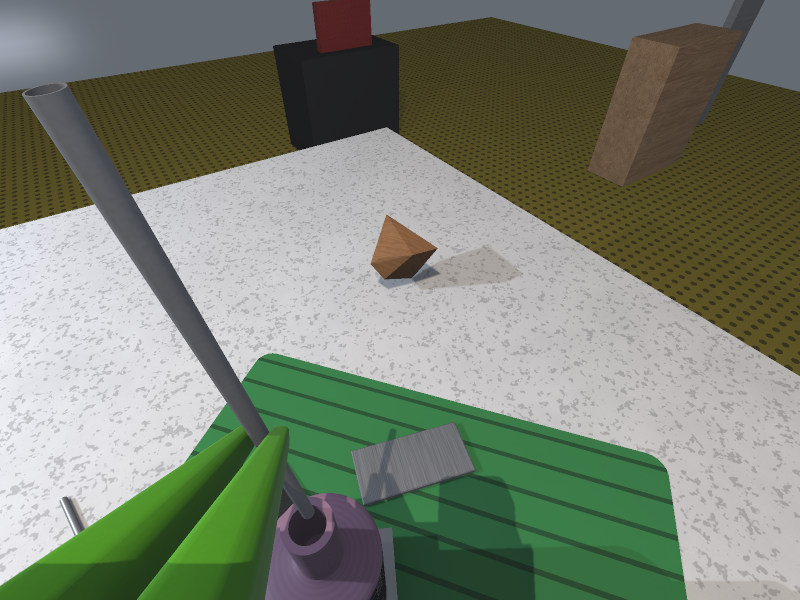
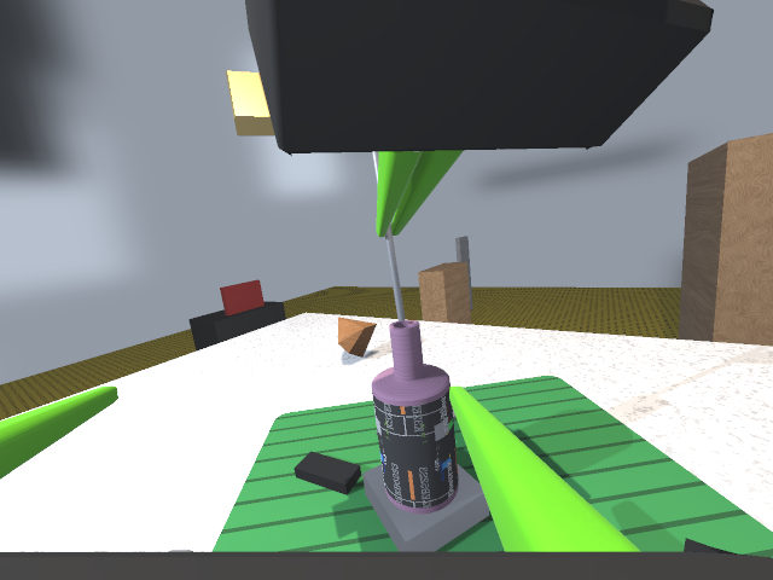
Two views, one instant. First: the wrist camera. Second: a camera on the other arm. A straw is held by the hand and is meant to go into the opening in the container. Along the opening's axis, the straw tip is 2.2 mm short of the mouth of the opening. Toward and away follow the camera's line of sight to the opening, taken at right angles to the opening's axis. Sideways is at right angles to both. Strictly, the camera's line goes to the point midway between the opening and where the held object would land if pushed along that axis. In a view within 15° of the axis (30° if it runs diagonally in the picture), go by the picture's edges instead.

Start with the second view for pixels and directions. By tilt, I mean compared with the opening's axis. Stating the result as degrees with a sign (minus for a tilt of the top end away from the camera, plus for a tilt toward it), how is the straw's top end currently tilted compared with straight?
+2°
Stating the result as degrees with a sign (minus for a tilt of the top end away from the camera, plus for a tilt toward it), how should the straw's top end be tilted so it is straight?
-2°
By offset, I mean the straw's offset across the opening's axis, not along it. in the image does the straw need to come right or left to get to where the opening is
right
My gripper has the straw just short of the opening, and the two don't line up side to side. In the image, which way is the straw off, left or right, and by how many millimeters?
Left, 1 mm
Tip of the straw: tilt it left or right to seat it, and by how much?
Left by 2°
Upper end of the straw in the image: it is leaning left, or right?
left
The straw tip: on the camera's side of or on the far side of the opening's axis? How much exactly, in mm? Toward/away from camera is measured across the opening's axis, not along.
far side, 3 mm
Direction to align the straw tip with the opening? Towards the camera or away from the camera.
towards
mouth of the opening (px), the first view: [307, 524]
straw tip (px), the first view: [308, 512]
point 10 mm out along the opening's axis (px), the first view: [302, 513]
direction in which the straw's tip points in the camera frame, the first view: [0.05, 0.70, 0.71]
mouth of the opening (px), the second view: [404, 324]
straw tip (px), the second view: [401, 319]
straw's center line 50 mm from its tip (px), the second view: [388, 234]
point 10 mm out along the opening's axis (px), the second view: [402, 307]
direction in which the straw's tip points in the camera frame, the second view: [0.16, 0.96, 0.21]
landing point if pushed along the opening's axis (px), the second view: [402, 323]
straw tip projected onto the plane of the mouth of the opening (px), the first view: [309, 514]
